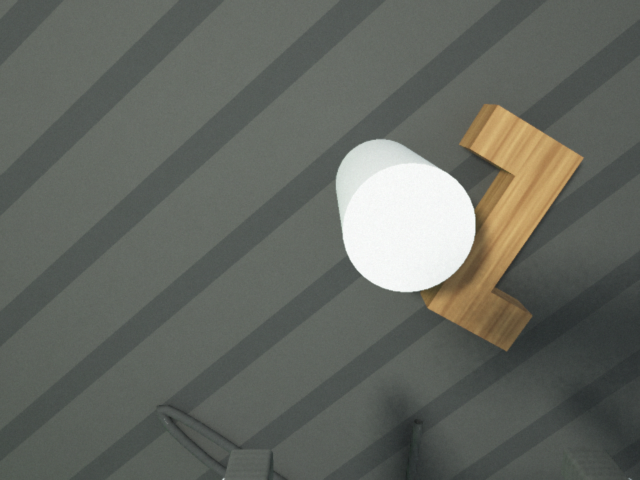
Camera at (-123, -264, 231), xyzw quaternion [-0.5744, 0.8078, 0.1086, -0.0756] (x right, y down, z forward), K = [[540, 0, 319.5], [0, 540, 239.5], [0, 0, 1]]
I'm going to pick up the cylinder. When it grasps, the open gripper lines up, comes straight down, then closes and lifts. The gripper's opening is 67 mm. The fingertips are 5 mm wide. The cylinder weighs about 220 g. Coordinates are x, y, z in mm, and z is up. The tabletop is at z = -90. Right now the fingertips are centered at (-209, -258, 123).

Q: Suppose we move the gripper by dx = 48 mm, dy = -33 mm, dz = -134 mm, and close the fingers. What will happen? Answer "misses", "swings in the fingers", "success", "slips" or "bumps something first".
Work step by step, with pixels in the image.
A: Open fingertips: (330, 155) and (481, 154)
Their height above the table: 79 mm
Way in: clear.
The fingers overlap it by 33 mm from their tips.
They meet a corner or a slope.
That's too steep for friction to hold.
Answer: slips

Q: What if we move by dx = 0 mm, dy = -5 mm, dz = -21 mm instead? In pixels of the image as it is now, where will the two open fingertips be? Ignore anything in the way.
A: (296, 405) and (544, 403)

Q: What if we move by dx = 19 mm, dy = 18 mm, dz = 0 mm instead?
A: (169, 416) and (464, 415)
